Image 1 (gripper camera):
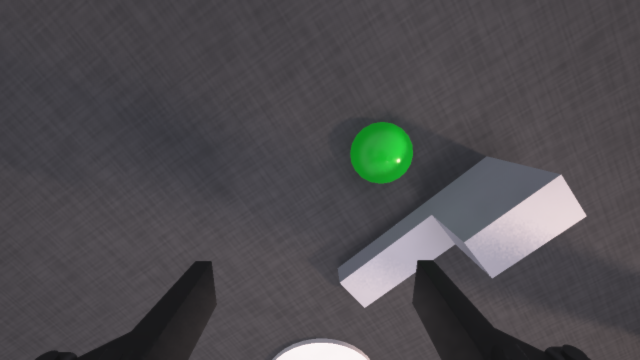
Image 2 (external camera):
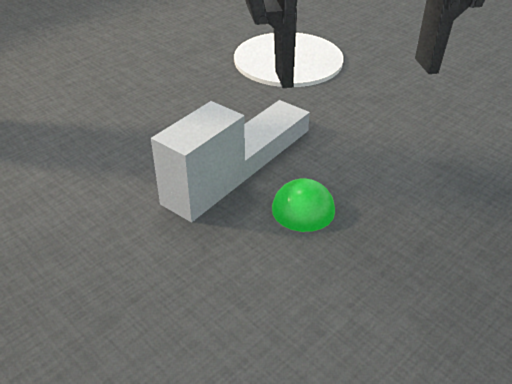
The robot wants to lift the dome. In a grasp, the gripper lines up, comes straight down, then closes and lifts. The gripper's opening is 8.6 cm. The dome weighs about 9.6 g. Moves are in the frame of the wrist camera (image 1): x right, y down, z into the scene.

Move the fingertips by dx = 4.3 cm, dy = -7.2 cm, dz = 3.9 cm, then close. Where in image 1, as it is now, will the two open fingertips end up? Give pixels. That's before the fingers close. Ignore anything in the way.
(315, 131) and (461, 132)

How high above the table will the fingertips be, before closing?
1.2 cm

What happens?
It slips out of the fingers as they lift.

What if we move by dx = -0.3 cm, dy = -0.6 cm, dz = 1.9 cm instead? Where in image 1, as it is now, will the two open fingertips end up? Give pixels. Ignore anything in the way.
(224, 256) and (394, 255)

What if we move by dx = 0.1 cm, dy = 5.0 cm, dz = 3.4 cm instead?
(242, 347) and (394, 345)
